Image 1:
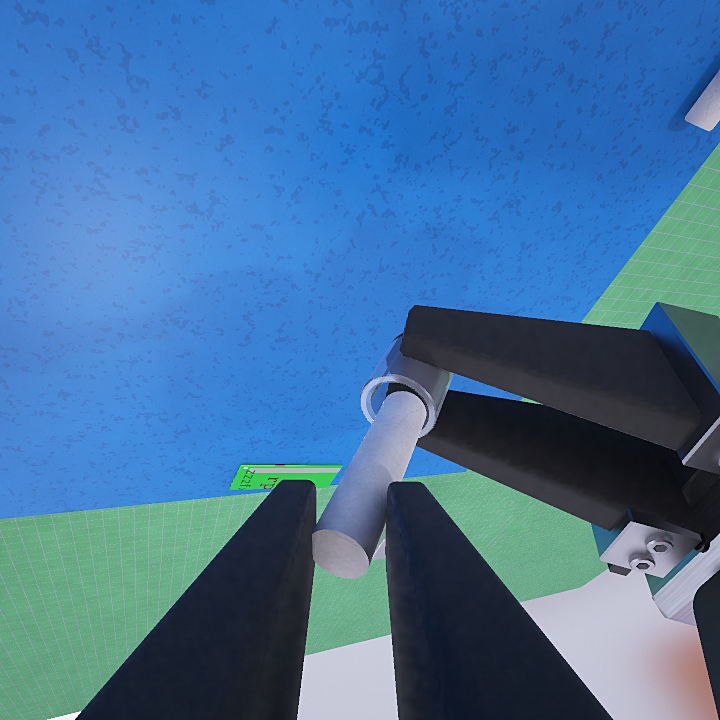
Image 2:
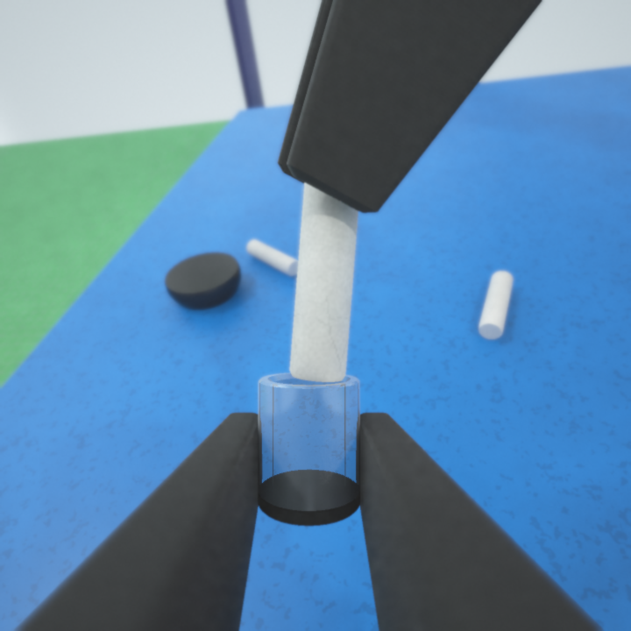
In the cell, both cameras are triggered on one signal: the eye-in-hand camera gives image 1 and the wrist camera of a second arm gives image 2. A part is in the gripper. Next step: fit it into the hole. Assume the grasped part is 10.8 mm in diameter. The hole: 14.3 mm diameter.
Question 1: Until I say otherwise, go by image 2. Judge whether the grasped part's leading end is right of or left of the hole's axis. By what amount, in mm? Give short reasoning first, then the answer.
Leading end at (317, 377), hole at (309, 378)
Gap along the axis ≈ 0.5 mm
Pushed straight in, it lands at (317, 379)
Its miss has a component of 8.1 px right
Scale that way ≈ 5.16 px/mm
Offset = 8.1 / 5.16 = 1.6 mm
Final answer: Right, 1.6 mm
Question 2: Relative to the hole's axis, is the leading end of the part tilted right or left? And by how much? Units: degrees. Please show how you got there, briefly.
Leading end at (317, 377)
30 mm back along its center line: (329, 221)
If it were straight, that would be at (317, 221)
The difference has a component of 12.3 px right
At about 5.21 px/mm, that's 12.3 / 5.21 = 2.4 mm
Its back end leans asin(2.4 / 30) = 5° that way, so its leading end points left
Final answer: Left, 5°
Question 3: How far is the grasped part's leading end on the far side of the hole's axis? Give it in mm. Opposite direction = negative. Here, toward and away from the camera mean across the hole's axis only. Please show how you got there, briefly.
Image 2: leading end at (317, 377), hole at (309, 378)
Image 1: leading end at (405, 408), hole at (396, 408)
Let g be the gap along the axis, d the offset away from image 2's camera, and s the offset to the right in image 2
s ≈ 1.6 mm
In image 2 it looks 0.2 mm out along the axis: 0.99 g + 0.14 d = 0.2
In image 1 it looks 1.8 mm across the axis (right is positive): -0.99 d - 0.13 s = 1.8
Solving: g = 0.5 mm, d = -2.0 mm
Final answer: -2.0
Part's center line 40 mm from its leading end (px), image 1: (348, 531)
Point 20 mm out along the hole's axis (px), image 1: (368, 463)
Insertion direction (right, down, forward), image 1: [0.37, -0.49, 0.79]
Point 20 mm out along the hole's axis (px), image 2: (309, 276)
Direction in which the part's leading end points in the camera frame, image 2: [-0.08, 1.00, 0.00]
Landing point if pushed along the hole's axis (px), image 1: (405, 407)
